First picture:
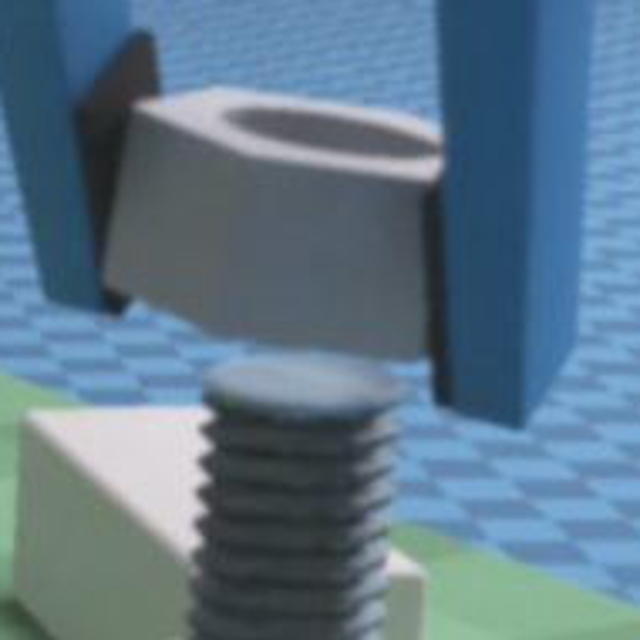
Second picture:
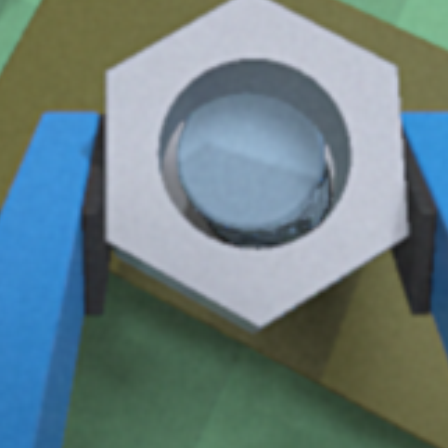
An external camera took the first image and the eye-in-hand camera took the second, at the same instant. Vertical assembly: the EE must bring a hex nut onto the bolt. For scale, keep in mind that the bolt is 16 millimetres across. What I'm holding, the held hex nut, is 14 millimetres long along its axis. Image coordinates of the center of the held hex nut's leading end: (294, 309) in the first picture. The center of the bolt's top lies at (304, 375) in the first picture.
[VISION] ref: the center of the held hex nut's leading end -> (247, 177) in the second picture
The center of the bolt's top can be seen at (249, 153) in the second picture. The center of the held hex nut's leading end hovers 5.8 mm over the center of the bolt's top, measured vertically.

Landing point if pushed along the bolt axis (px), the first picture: (288, 384)
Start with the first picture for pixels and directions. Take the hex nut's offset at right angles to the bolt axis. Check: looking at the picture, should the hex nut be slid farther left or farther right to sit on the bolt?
Farther right
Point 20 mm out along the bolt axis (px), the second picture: (233, 117)
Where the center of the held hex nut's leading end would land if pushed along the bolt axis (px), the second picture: (251, 185)
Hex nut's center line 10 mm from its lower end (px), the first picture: (321, 180)
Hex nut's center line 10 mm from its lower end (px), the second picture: (252, 159)
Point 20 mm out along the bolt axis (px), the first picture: (325, 115)
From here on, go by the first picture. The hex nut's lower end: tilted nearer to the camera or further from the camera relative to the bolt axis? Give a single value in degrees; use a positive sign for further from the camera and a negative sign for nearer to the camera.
+1
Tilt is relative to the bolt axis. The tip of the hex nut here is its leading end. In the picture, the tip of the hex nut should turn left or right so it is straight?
right
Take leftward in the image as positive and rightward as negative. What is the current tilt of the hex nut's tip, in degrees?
7°
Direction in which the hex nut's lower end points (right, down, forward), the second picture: [0.00, 0.28, 0.96]
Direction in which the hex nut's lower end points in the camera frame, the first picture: [-0.13, 0.91, 0.39]
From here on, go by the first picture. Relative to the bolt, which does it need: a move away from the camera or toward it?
away
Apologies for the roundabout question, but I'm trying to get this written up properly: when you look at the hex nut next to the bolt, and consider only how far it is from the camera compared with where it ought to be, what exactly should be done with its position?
Move it farther from the camera
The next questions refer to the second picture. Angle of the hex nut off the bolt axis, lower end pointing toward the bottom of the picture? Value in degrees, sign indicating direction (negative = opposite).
+2
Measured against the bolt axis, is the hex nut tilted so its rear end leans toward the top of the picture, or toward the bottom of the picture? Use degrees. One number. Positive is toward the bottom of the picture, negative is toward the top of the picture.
-2
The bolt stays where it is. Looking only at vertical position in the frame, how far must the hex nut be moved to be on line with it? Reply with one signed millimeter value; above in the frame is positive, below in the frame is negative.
+3.3 mm
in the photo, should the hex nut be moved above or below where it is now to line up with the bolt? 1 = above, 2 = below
1
